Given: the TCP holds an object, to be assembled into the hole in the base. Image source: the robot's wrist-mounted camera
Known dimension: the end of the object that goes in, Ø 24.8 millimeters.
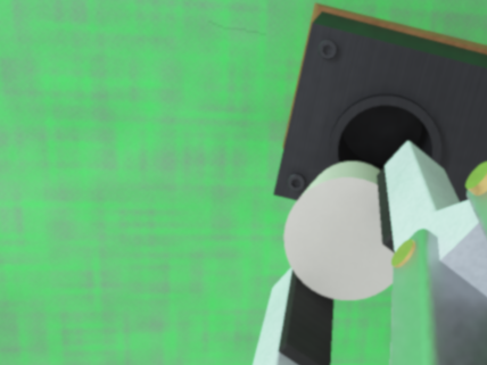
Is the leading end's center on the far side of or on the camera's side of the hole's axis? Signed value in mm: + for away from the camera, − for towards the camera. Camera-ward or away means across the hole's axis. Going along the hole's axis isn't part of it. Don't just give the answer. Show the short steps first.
Leading end at (352, 205), hole at (385, 151)
Gap along the axis ≈ 14.5 mm
Pushed straight in, it lands at (353, 187)
Its miss has a component of 34.8 px away from the camera
Scale that way ≈ 3.54 px/mm
Offset = 34.8 / 3.54 = 9.8 mm
Answer: 9.8

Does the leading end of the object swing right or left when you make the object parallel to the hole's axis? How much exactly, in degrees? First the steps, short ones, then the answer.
Leading end at (352, 205)
30 mm back along its center line: (347, 237)
If it were straight, that would be at (350, 254)
The difference has a component of 1.9 px left
At about 4.79 px/mm, that's 1.9 / 4.79 = 0.4 mm
Its back end leans asin(0.4 / 30) = 1° that way, so its leading end points right
Answer: left, 1°

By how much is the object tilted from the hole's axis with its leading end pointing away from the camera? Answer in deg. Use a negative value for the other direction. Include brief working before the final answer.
Leading end at (352, 205)
30 mm back along its center line: (347, 237)
If it were straight, that would be at (350, 254)
The difference has a component of 16.7 px towards the camera
At about 4.4 px/mm, that's 16.7 / 4.4 = 3.8 mm
Its back end leans asin(3.8 / 30) = 7° that way, so its leading end points away from the camera
Answer: 7

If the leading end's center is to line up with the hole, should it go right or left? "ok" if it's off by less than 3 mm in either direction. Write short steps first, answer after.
Leading end at (352, 205), hole at (385, 151)
Gap along the axis ≈ 14.5 mm
Pushed straight in, it lands at (353, 187)
Its miss has a component of 32.8 px left
Scale that way ≈ 3.7 px/mm
Offset = 32.8 / 3.7 = 8.9 mm
Answer: right

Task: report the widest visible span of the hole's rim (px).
95 px

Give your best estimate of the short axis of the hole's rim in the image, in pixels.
91 px

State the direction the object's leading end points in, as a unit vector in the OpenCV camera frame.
[0.03, -0.20, 0.98]

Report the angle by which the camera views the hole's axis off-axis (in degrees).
16°

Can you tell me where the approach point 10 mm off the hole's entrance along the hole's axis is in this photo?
(386, 162)
